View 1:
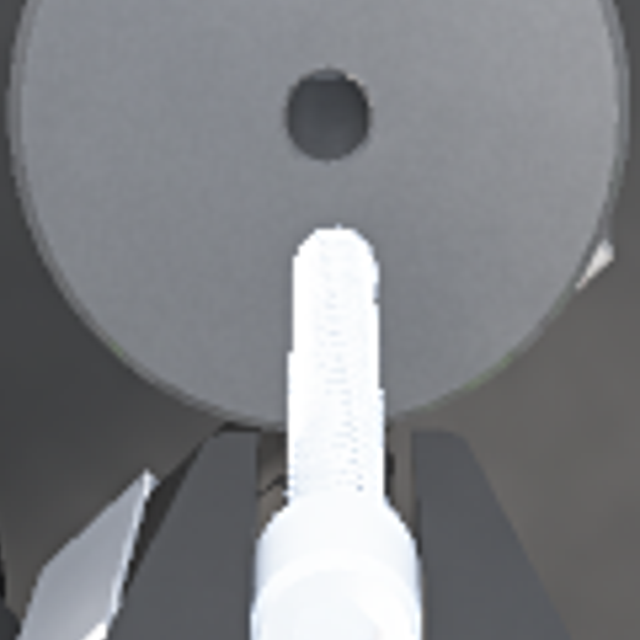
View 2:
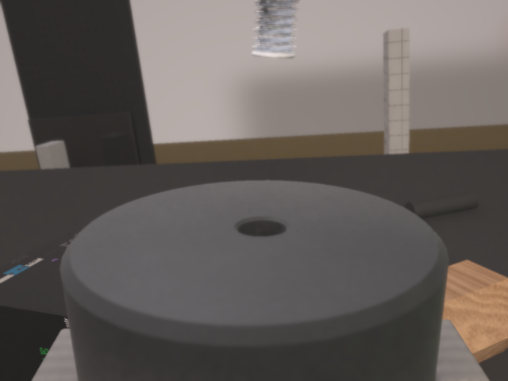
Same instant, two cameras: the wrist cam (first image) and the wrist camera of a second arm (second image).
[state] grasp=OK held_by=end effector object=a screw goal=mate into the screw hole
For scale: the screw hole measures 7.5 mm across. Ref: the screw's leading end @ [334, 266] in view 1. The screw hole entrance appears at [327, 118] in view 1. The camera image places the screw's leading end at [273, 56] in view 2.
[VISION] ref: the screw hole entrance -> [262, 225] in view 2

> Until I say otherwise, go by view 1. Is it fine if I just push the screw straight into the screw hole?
Not yet. Swing the screw's rear end 6 degrees towards the camera, pivoting on its tip. Move the screw 2.3 mm towards the camera. Then guide it straight in.
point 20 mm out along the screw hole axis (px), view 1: [330, 209]
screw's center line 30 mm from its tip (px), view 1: [335, 548]
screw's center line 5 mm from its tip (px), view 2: [275, 16]
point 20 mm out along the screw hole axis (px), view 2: [259, 91]
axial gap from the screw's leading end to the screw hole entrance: 24.5 mm
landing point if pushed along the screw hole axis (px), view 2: [274, 228]
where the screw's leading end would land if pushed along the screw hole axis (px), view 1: [331, 146]
